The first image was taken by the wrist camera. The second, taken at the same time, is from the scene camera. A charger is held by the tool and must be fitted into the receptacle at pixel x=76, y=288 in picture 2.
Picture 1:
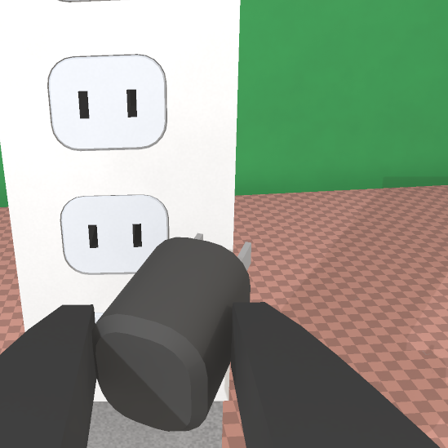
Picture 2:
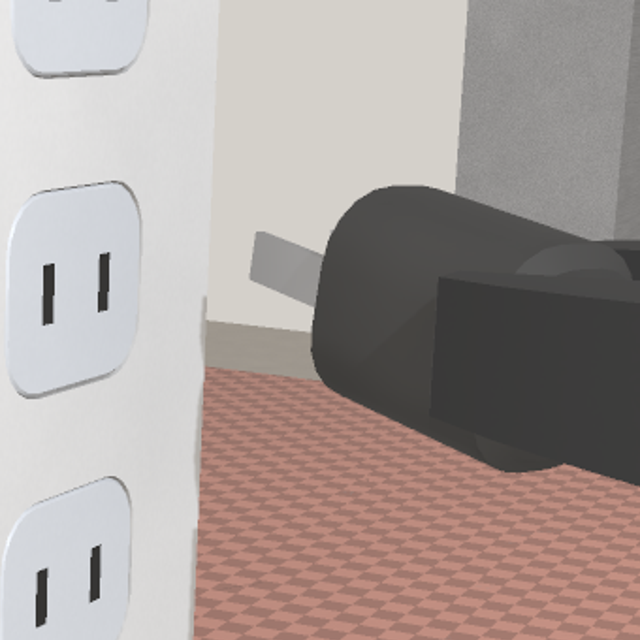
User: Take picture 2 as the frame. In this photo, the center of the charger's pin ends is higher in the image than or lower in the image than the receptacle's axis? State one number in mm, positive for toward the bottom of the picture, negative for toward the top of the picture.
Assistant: -7.6

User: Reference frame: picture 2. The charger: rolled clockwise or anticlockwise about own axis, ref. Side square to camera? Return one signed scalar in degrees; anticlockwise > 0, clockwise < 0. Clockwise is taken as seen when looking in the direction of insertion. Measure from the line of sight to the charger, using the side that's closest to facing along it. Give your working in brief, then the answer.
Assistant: Across its tip, its midline runs from (289, 276) to (296, 230)
Square to the camera, that would run from (283, 275) to (301, 231)
So it's rolled about 18° anticlockwise
Answer: 18

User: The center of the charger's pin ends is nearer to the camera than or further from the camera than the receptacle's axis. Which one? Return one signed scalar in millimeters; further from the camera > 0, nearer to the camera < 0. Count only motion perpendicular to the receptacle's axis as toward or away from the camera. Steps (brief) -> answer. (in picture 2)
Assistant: Picture 2: tip at (292, 253), receptacle at (76, 288)
Picture 1: tip at (224, 247), receptacle at (115, 236)
Let g be the gap along the axis, d the offset away from picture 2's camera, and s the offset downward in picture 2
s ≈ -7.6 mm
In picture 2 it looks 27.4 mm out along the axis: 0.85 g + 0.52 d + 0.01 s = 27.4
In picture 1 it looks 28.3 mm across the axis (right is positive): 1.0 d + 0.04 s = 28.3
Solving: g = 14.8 mm, d = 28.6 mm
Answer: 28.6

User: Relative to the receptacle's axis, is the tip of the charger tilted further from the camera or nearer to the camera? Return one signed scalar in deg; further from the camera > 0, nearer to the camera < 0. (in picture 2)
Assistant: 23

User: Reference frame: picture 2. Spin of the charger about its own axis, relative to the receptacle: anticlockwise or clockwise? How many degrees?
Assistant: 0 deg

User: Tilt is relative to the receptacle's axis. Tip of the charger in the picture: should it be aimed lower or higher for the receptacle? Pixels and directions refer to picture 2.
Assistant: lower

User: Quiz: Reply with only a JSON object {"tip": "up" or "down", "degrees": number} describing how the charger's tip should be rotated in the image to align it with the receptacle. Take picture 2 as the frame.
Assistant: {"tip": "down", "degrees": 11}

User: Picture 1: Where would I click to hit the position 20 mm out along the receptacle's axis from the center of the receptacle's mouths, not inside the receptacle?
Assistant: (109, 268)

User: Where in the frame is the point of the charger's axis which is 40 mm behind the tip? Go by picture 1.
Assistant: (163, 348)

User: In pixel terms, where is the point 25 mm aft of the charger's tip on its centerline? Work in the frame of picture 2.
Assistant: (421, 305)

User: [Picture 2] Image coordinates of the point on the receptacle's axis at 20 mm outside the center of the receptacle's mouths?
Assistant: (221, 306)

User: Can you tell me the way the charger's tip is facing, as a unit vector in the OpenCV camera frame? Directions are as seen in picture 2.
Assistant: [-0.59, -0.32, 0.74]

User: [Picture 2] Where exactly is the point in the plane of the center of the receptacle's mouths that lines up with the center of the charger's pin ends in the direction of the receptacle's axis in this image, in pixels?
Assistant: (193, 242)

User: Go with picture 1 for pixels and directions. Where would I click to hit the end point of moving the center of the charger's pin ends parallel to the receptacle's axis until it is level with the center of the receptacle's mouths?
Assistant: (218, 225)

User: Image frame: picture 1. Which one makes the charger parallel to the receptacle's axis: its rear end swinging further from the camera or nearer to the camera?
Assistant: Nearer

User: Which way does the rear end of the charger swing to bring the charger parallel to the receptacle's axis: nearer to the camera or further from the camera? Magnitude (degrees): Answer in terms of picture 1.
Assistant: Nearer, 7 deg
